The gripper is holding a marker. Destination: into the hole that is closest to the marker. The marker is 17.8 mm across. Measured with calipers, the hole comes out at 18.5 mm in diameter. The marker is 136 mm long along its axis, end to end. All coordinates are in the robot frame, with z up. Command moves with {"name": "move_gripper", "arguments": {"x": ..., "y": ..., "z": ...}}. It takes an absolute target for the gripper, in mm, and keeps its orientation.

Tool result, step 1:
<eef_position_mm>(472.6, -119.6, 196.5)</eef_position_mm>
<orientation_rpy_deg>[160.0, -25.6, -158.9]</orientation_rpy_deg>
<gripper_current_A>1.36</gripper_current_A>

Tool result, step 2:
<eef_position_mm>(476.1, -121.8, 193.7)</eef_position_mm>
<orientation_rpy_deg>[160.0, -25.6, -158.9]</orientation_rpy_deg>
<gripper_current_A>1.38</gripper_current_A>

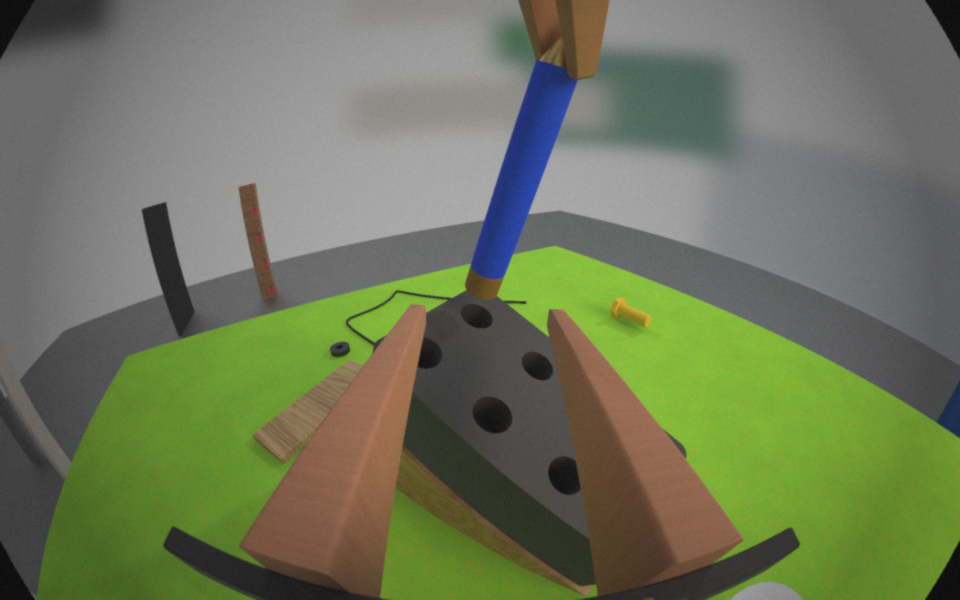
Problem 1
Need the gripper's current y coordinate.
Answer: -121.8
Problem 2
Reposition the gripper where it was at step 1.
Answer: {"name": "move_gripper", "arguments": {"x": 472.6, "y": -119.6, "z": 196.5}}
